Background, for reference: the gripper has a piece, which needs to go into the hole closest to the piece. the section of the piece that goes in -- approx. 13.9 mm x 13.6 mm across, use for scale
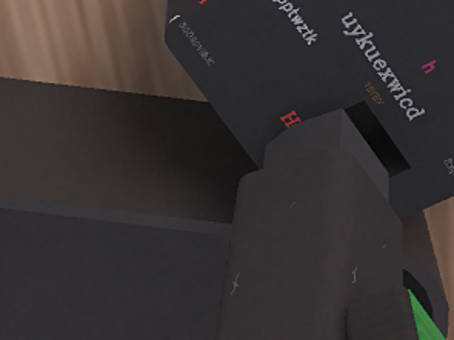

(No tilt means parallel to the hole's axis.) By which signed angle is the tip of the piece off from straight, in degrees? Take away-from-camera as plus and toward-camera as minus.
-5°

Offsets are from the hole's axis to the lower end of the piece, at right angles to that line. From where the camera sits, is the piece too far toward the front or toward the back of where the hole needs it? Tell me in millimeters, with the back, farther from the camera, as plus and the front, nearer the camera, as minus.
-1.8 mm

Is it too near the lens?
Yes

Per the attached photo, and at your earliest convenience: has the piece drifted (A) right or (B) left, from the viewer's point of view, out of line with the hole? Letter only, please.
B

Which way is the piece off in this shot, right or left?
It's off to the left.

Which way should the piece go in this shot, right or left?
It should go right.

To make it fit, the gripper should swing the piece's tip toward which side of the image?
Left

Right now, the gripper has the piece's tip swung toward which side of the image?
Right

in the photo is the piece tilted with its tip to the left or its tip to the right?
right
